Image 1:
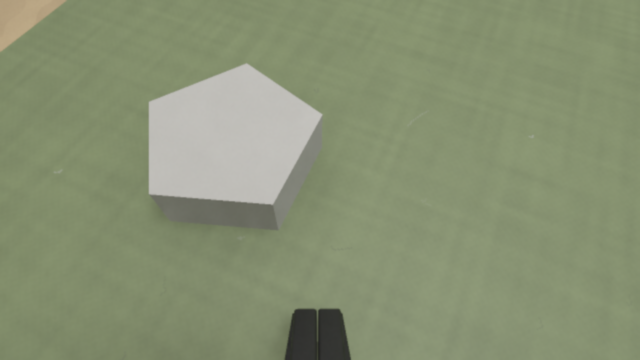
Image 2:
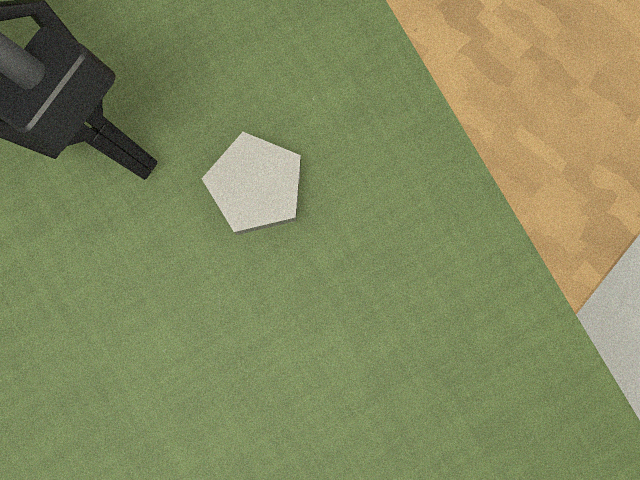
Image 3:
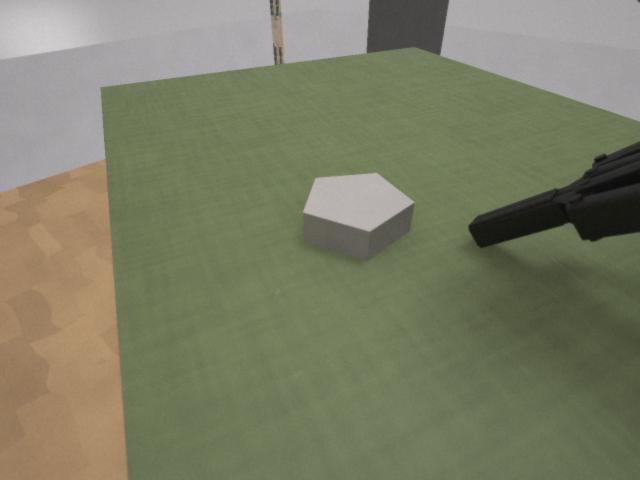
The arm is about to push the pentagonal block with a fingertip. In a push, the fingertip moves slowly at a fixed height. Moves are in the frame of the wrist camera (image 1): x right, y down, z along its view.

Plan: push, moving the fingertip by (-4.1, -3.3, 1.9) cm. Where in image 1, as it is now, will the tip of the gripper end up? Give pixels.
(184, 198)

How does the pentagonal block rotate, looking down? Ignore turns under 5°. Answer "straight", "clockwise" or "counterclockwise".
clockwise
